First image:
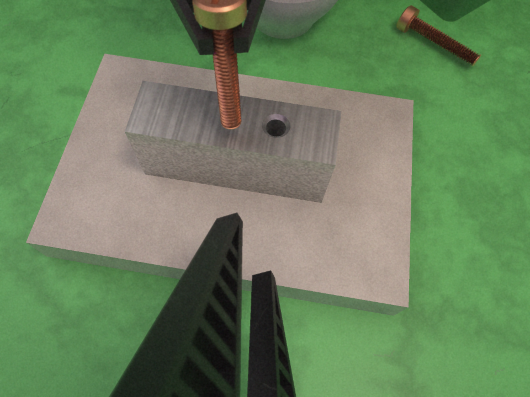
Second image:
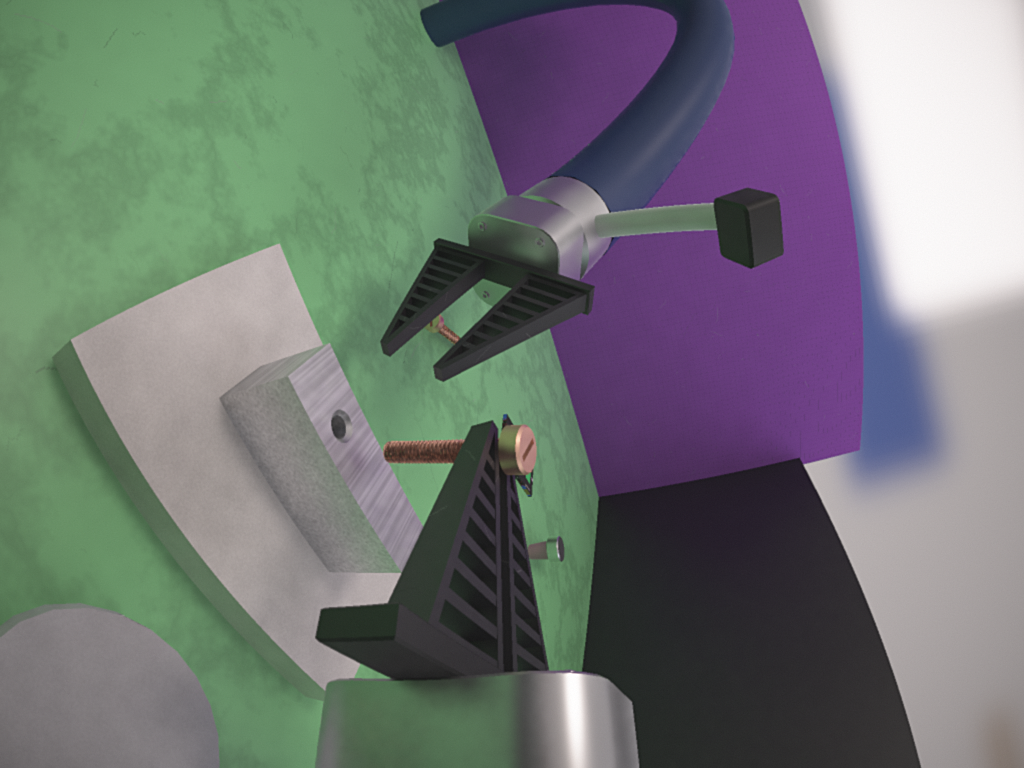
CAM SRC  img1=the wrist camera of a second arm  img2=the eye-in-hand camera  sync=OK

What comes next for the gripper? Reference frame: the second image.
Tilt the held item's rear end 7 degrees toward the top of the picture and 6 degrees to the far side, pivoting on its tip. Shift the held item 12 mm toward the top of the picture and 14 mm to the near side. Then guide it straight in.
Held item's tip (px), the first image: (231, 122)
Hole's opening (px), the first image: (276, 125)
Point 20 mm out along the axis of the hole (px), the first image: (279, 94)
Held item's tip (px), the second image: (389, 452)
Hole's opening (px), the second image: (342, 426)
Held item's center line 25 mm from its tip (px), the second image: (449, 451)
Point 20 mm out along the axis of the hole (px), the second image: (390, 416)
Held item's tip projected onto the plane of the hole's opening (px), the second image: (371, 455)
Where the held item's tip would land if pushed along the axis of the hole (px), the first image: (232, 133)
